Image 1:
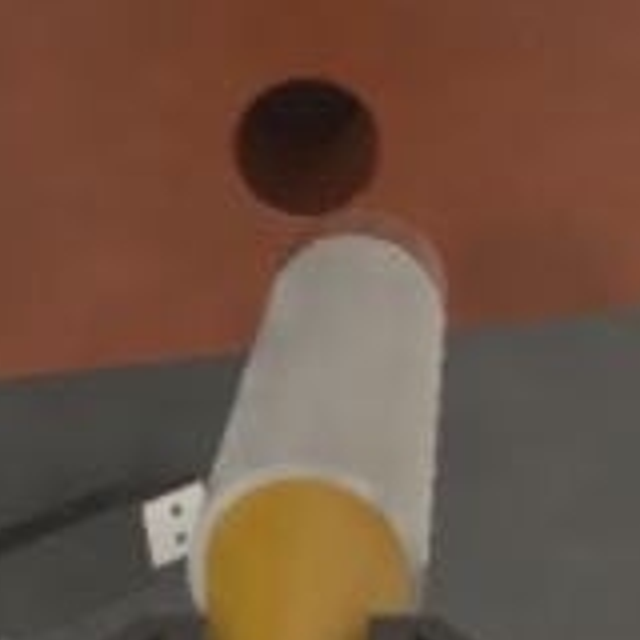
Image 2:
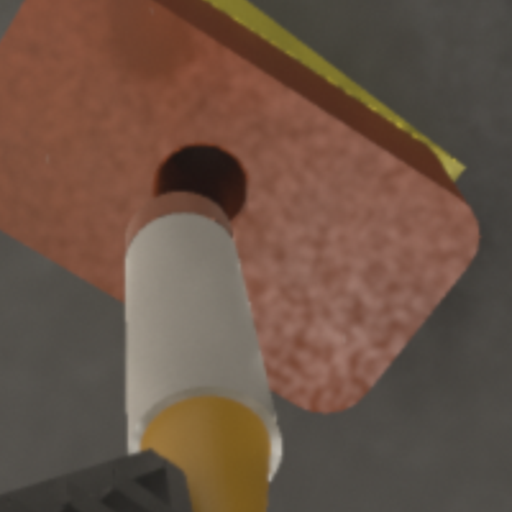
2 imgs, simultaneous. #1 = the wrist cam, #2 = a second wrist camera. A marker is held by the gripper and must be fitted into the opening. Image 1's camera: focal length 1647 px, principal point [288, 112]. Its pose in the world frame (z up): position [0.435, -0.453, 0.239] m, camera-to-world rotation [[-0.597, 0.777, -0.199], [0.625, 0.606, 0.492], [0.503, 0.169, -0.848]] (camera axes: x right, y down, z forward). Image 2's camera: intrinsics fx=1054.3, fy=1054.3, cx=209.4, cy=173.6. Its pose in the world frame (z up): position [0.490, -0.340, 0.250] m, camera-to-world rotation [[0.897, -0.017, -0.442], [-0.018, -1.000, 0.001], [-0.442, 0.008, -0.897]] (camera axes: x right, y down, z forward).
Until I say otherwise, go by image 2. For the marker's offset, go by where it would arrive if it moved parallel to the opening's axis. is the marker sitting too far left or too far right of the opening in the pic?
too far left
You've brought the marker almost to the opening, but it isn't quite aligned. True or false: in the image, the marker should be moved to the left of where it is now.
False
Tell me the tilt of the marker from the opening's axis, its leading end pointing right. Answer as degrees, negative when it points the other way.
-6
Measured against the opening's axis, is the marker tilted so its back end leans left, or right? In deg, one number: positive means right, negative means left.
6
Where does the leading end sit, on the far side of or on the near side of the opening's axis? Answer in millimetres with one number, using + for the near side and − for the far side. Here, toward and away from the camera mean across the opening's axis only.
5.3
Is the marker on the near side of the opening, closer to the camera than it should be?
Yes
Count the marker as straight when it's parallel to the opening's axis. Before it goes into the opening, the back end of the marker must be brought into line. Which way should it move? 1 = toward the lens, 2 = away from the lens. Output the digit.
1
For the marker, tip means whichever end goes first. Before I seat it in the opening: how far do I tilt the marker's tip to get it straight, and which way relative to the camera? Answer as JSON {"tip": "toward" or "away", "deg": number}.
{"tip": "away", "deg": 3}
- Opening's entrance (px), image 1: [306, 150]
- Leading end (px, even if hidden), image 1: [362, 283]
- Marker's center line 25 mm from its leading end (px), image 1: [342, 385]
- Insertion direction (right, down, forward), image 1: [0.00, -0.26, 0.97]
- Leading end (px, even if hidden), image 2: [178, 239]
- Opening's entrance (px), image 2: [201, 189]
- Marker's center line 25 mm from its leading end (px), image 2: [188, 315]
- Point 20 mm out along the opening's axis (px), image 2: [198, 225]
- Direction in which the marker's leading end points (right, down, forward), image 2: [-0.08, -0.37, 0.92]
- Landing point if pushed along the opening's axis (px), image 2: [188, 163]
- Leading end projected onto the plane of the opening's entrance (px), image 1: [348, 170]
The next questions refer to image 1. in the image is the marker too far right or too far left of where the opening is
too far right
